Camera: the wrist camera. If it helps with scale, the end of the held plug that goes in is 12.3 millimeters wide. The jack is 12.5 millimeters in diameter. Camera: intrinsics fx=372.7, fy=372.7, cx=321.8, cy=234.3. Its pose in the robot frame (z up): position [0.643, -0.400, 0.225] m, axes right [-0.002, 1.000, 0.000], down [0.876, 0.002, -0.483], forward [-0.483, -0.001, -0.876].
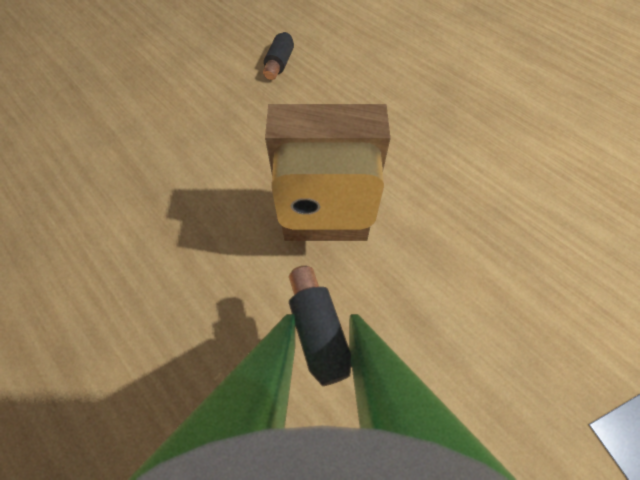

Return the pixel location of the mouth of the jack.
(305, 206)
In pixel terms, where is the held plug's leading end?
(299, 269)
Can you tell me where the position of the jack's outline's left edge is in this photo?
(292, 206)
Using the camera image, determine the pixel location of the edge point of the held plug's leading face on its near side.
(299, 265)
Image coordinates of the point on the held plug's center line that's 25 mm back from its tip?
(315, 318)
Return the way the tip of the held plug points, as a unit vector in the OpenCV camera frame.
[-0.31, -0.83, 0.47]
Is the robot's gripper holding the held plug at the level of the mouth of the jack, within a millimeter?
No
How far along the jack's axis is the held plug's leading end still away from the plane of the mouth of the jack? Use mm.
29.7 mm
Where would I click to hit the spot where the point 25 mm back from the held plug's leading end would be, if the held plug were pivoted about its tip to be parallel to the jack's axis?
(298, 321)
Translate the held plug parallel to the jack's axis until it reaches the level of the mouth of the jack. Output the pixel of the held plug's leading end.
(301, 216)
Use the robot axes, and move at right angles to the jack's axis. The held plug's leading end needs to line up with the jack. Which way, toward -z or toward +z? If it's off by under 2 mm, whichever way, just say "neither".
+z
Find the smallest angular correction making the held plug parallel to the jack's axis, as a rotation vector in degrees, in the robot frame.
[0, 0, -18]
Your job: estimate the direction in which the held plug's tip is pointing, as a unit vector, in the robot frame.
[-0.95, -0.32, -0.01]
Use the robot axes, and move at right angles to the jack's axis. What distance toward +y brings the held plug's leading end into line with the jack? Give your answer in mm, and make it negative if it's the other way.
2.5
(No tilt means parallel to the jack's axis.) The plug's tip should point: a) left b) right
b
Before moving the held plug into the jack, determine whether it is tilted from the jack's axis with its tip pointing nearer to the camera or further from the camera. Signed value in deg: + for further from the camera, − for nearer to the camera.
2
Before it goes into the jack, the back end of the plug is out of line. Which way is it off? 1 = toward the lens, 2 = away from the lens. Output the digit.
1
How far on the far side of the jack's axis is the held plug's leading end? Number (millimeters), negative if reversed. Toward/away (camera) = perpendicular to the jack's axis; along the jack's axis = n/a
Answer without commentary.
9.7
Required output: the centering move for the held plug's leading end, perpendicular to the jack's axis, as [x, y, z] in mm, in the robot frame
[0.0, 2.5, 9.6]
